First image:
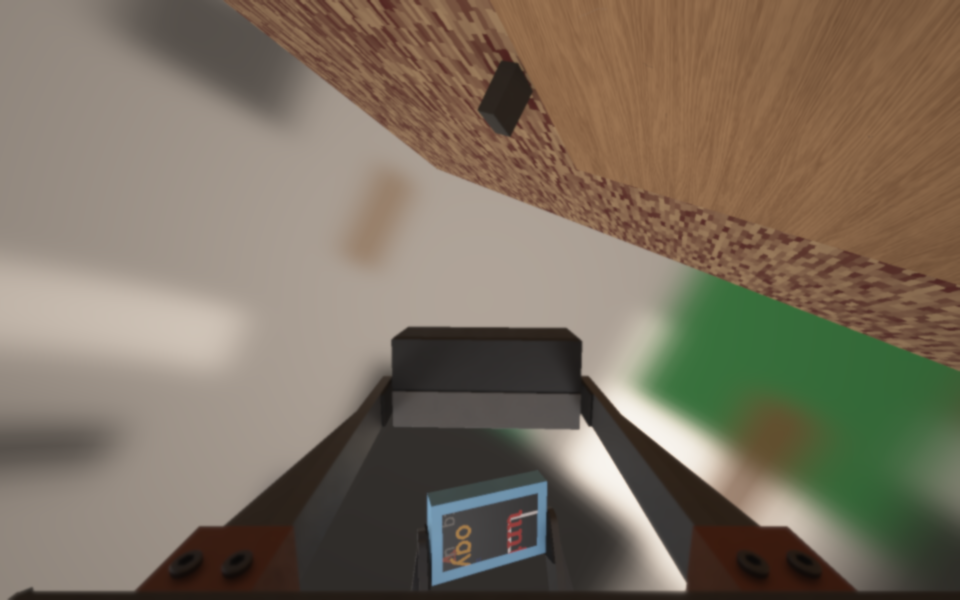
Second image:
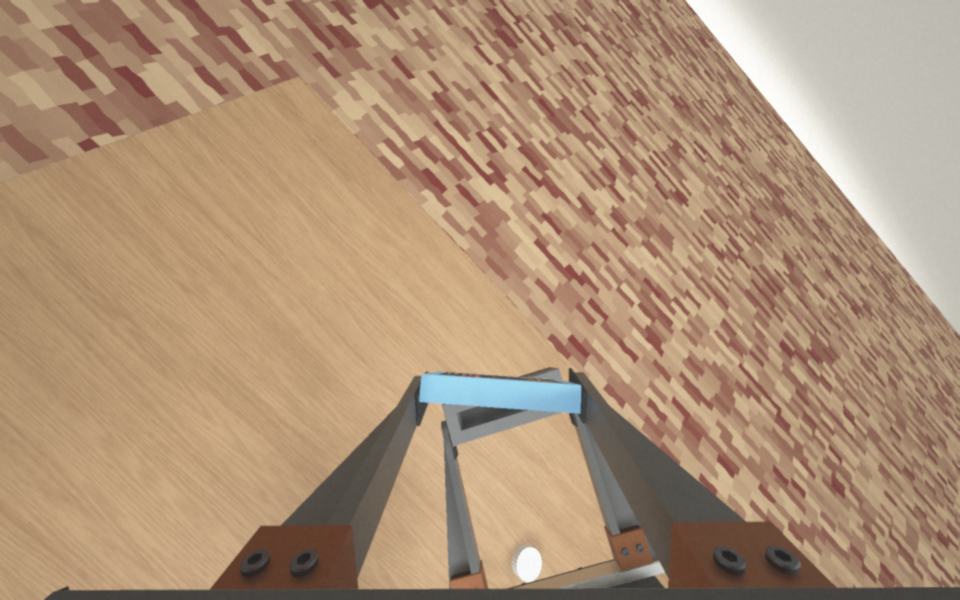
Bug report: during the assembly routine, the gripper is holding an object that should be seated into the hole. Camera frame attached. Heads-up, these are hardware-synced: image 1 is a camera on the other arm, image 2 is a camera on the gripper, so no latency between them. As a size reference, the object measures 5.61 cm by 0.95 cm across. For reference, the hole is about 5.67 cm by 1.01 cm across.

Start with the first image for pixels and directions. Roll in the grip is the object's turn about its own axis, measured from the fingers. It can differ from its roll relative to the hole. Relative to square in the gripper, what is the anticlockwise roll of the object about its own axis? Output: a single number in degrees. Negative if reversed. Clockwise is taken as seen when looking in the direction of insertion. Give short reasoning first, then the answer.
Across its leading end, its midline runs from (429, 499) to (542, 475)
Square in the fingers, that would run from (428, 496) to (544, 478)
So it's rolled about 5° clockwise
=> -5

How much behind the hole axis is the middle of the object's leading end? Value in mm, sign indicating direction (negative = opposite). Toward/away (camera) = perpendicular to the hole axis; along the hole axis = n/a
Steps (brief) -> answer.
Leading end at (488, 487), hole at (486, 415)
Gap along the axis ≈ 41.8 mm
Pushed straight in, it lands at (489, 400)
Its miss has a component of 14.6 px away from the viewer
Scale that way ≈ 0.93 px/mm
Offset = 14.6 / 0.93 = 15.7 mm
=> 15.7

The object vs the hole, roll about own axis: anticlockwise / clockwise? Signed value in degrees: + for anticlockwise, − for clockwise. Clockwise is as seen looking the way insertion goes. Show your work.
Across its leading end, its midline runs from (429, 499) to (542, 475)
Matched to the hole, that would run from (429, 485) to (549, 488)
So it's rolled about 21° clockwise
=> -21
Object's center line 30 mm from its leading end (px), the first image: (488, 546)
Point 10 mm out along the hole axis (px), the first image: (486, 438)
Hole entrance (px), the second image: (506, 406)
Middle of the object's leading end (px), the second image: (497, 385)
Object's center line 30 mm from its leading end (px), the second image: (499, 391)
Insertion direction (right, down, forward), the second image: [0.03, 0.17, 0.99]
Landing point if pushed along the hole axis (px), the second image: (496, 380)
